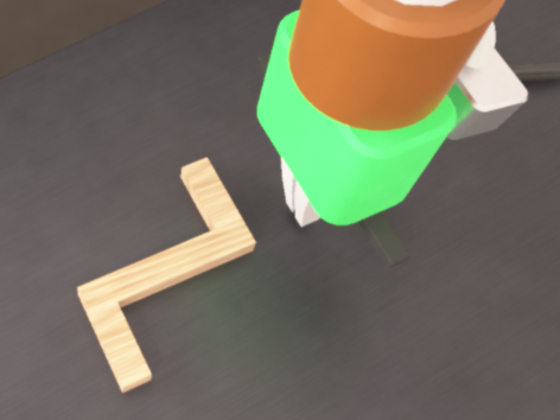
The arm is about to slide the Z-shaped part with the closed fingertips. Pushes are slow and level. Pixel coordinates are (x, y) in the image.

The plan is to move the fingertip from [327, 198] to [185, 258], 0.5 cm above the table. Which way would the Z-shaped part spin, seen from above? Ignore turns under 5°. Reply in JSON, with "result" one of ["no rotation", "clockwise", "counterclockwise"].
{"result": "no rotation"}
